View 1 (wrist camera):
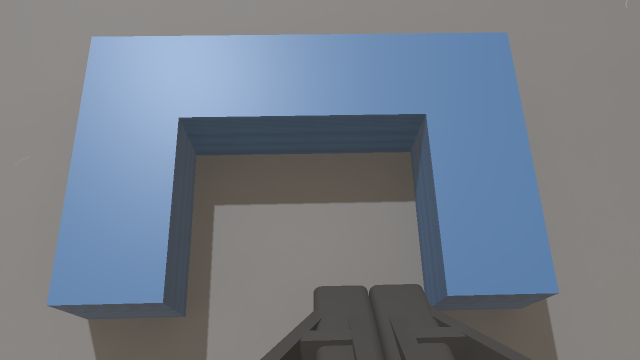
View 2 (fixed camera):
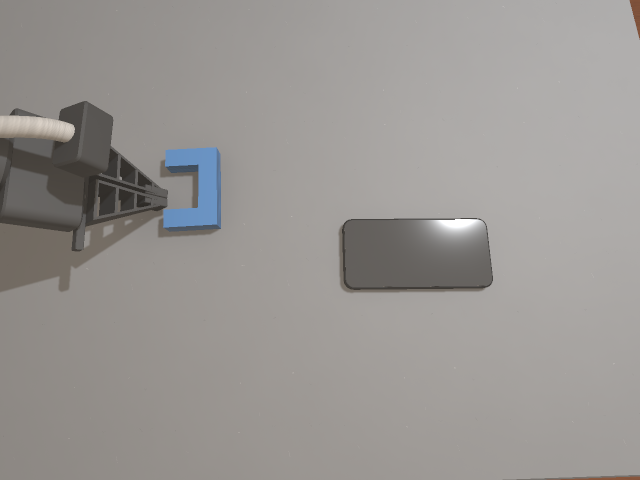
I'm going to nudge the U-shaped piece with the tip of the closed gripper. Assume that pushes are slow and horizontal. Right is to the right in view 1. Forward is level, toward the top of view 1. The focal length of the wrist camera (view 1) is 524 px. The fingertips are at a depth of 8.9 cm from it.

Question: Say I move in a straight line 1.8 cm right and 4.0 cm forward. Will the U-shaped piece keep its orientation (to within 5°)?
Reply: No.

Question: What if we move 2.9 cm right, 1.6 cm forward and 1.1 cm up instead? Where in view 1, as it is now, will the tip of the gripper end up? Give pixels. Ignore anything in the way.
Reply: (545, 226)
